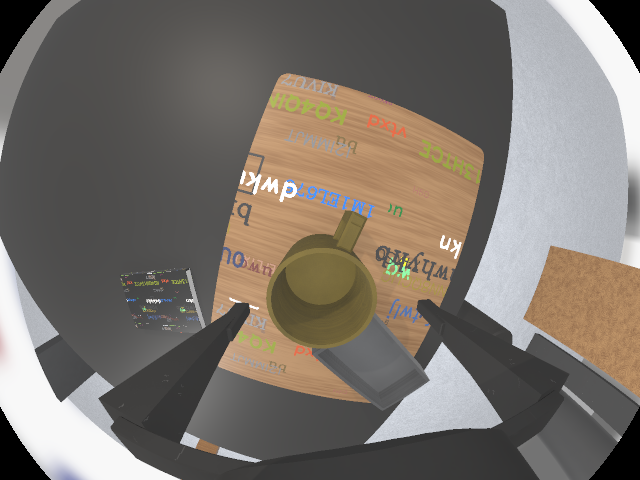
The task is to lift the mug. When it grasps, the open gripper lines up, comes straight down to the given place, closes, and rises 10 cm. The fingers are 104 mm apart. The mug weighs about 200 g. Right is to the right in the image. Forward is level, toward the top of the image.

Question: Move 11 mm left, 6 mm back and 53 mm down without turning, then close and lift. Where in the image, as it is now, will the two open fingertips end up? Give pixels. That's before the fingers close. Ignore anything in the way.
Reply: (255, 287) and (378, 287)

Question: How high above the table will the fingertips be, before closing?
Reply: 50 mm

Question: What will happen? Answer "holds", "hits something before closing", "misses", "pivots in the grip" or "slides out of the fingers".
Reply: holds

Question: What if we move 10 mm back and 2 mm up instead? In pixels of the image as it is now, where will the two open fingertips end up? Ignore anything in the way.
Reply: (250, 323) and (415, 319)

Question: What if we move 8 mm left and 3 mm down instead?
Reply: (239, 305) and (403, 304)

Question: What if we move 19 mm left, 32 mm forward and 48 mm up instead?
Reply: (169, 282) and (432, 284)

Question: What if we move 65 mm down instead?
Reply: (270, 276) and (387, 275)

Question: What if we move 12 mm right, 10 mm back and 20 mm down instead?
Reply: (275, 309) and (419, 304)

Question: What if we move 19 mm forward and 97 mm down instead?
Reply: (276, 248) and (379, 248)

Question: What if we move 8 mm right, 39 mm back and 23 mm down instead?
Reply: (273, 340) and (407, 336)
